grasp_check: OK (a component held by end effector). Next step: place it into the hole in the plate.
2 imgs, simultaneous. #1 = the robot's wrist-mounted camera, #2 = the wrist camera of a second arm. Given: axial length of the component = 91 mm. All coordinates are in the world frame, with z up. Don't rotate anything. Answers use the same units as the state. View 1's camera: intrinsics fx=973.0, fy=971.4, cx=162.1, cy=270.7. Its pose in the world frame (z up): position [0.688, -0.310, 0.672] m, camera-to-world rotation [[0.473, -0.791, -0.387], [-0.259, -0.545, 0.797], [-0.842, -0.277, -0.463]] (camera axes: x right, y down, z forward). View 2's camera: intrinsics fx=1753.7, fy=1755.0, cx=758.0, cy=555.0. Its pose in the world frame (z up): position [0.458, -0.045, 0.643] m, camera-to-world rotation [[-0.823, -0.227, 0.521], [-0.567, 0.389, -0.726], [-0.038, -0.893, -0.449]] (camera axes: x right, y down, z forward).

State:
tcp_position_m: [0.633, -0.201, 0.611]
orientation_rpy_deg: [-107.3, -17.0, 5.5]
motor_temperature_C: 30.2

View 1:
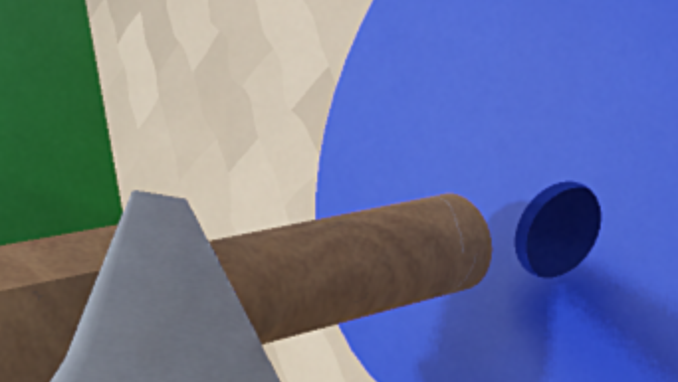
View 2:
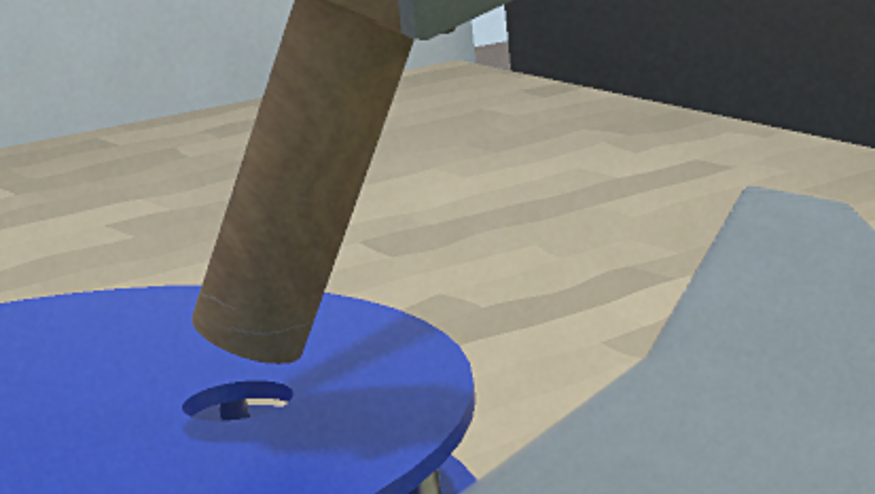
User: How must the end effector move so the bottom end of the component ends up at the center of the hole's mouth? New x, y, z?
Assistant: [0.642, -0.204, 0.598]
